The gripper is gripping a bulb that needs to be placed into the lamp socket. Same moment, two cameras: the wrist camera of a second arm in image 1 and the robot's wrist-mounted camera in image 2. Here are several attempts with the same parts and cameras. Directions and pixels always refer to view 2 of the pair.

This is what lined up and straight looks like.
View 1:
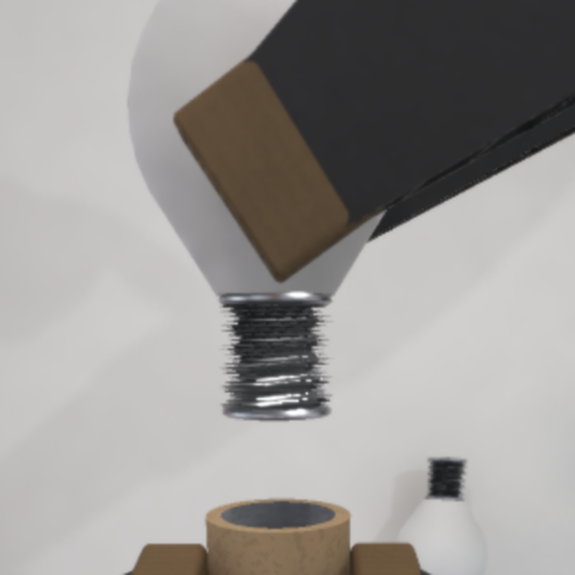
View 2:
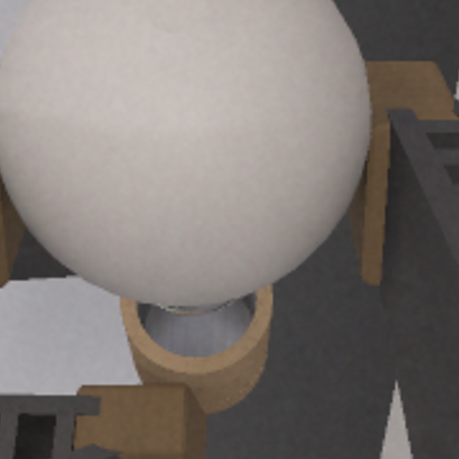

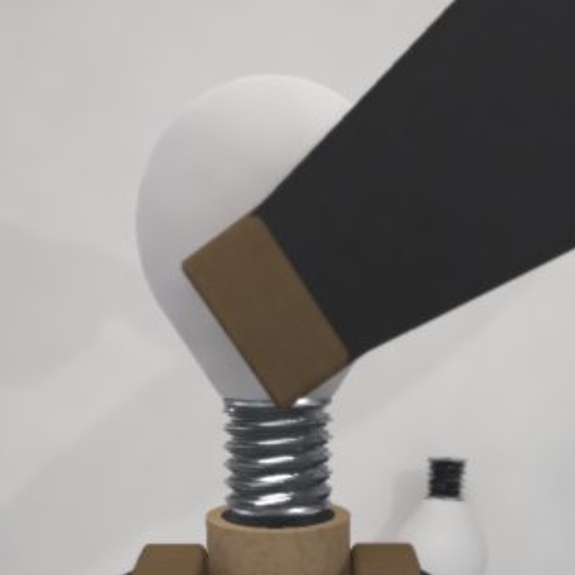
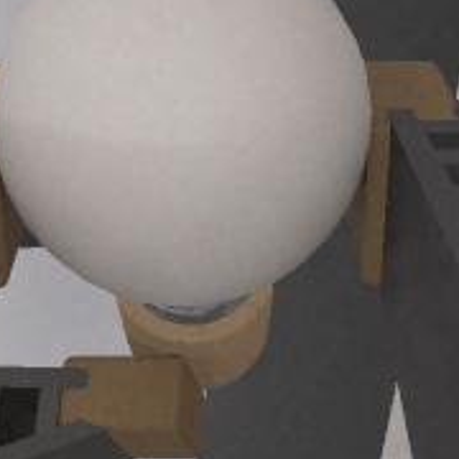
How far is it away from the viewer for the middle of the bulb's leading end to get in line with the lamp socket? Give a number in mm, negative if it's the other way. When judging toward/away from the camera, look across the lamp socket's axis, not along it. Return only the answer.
0.1
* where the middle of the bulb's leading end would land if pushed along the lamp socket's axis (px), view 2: (192, 261)
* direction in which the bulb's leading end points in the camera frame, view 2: [-0.01, 0.52, 0.85]

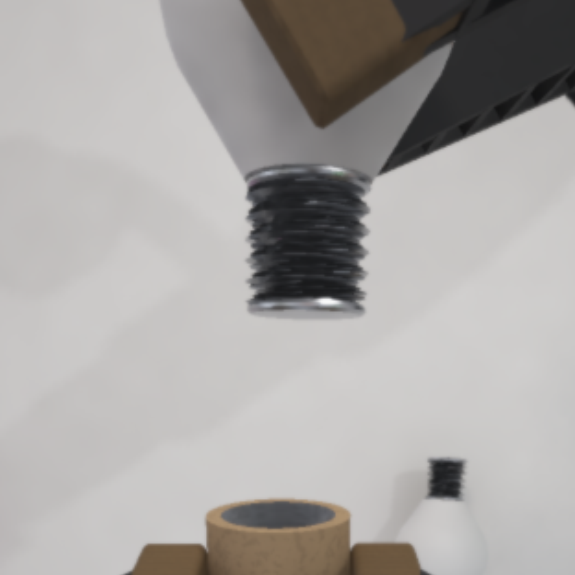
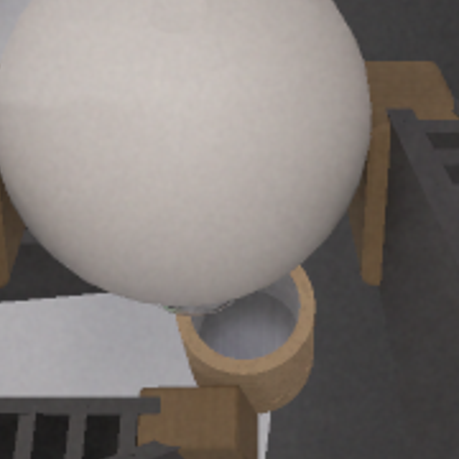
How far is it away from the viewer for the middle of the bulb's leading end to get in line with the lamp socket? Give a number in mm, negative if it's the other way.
3.3
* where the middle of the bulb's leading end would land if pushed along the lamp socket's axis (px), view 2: (209, 331)
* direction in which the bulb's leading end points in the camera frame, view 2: [-0.01, 0.52, 0.85]

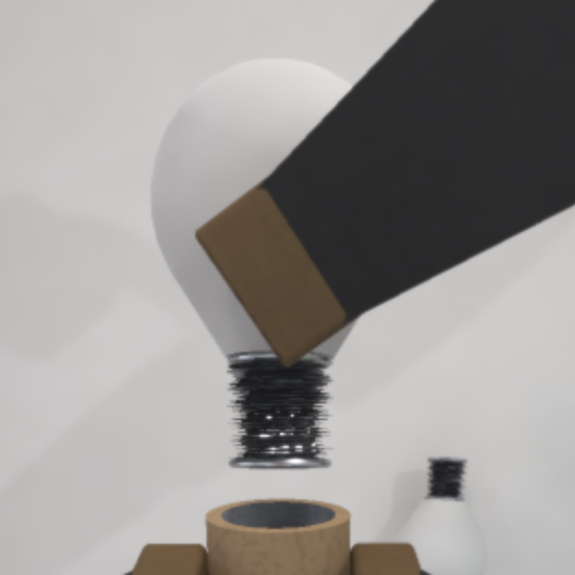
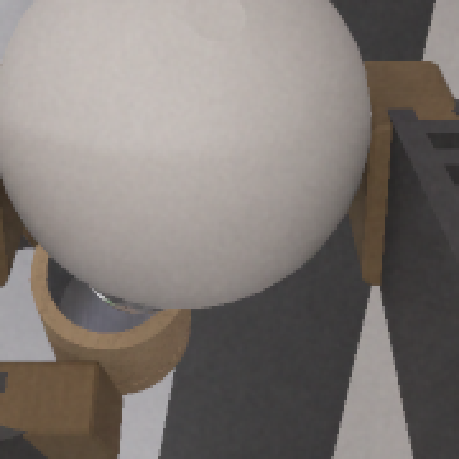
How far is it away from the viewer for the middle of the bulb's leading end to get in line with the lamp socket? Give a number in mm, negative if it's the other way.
1.2
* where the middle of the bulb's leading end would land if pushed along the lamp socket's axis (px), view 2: (142, 273)
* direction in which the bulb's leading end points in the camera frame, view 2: [-0.19, 0.51, 0.84]
